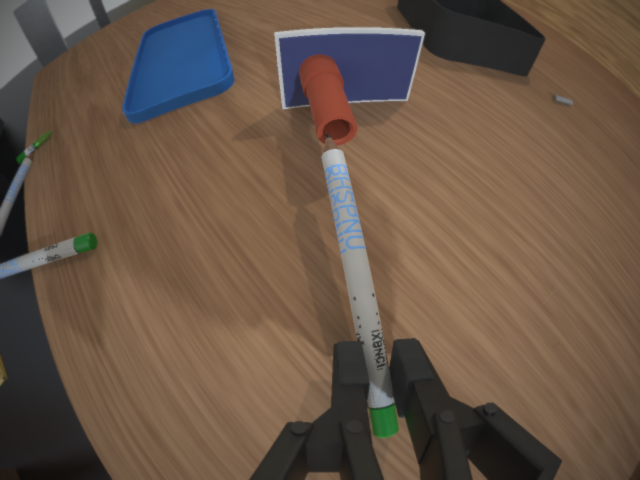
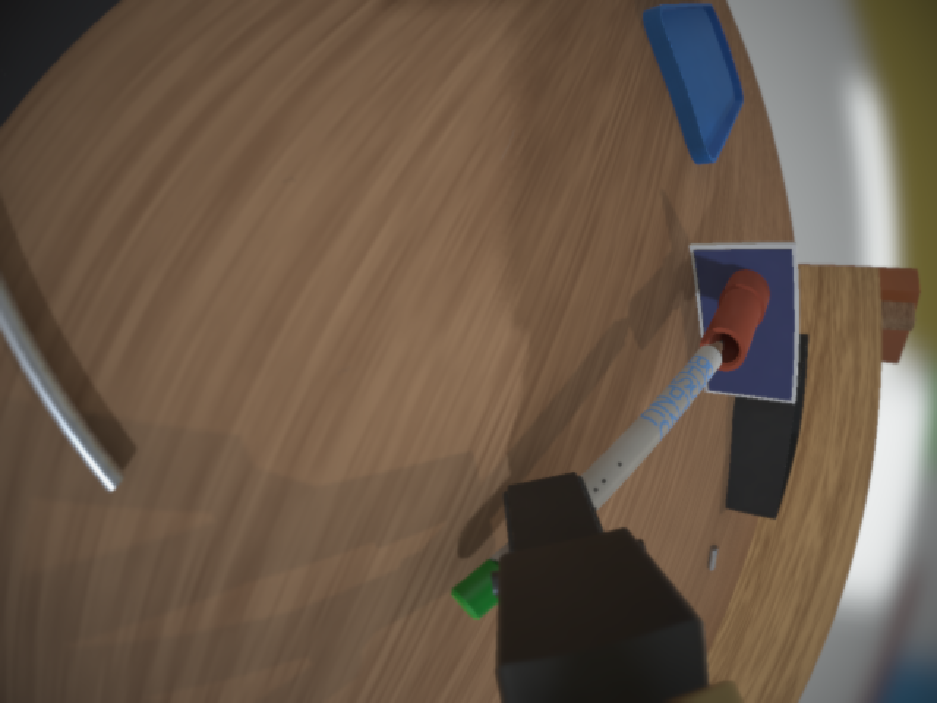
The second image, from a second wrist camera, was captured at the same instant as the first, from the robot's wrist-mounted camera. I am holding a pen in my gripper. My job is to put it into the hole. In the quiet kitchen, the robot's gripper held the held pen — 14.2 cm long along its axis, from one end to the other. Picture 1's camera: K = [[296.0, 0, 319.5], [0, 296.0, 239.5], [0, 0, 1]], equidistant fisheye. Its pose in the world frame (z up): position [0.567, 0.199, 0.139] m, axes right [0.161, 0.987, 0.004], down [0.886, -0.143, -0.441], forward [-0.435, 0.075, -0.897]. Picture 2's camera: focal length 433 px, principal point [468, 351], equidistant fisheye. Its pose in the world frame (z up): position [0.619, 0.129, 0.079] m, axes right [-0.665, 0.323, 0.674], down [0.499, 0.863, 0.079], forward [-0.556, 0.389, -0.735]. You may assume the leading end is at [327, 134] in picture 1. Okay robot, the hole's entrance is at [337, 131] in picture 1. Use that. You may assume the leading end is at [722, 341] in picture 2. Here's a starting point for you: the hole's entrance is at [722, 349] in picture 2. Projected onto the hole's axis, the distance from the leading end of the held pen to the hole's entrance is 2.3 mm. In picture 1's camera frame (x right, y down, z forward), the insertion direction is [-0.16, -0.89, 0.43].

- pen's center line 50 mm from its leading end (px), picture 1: [347, 225]
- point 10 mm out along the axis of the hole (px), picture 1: [341, 144]
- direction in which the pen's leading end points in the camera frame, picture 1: [-0.17, -0.94, 0.30]
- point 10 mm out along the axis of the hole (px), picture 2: [717, 361]
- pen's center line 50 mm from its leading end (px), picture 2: [666, 409]
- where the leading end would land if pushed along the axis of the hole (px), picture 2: [723, 338]
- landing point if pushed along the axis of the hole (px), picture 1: [326, 131]
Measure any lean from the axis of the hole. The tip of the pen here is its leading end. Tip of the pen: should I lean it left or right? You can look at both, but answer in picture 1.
Left.
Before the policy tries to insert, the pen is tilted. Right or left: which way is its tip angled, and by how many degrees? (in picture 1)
Right, 2 degrees
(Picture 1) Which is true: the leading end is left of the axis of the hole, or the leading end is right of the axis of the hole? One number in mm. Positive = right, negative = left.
-5.2
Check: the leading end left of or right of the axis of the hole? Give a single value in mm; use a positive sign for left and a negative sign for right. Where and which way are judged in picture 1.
5.2
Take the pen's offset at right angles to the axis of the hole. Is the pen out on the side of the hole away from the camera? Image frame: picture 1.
No
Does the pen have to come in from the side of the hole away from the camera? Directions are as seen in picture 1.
No
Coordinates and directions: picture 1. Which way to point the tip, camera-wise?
Away from the camera.
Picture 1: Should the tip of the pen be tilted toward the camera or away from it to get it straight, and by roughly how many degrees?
Away from the camera, 8°
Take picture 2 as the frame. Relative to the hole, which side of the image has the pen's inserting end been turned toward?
Right
